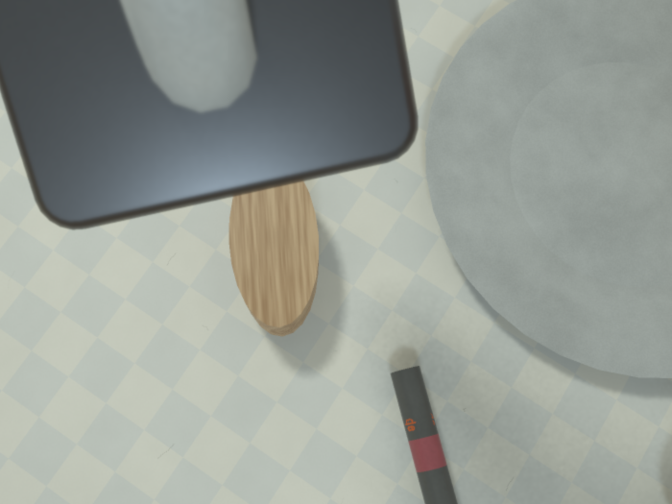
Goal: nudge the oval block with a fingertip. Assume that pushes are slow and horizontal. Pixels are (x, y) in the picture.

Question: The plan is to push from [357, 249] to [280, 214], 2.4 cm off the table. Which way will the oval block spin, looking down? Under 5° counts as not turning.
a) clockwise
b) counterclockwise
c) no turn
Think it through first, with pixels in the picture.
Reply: In the picture, it goes mostly left.
The center of mass is at [275, 246].
The push's line passes above the center of mass.
Pushing left, above the center of mass, turns it counterclockwise.
Answer: b
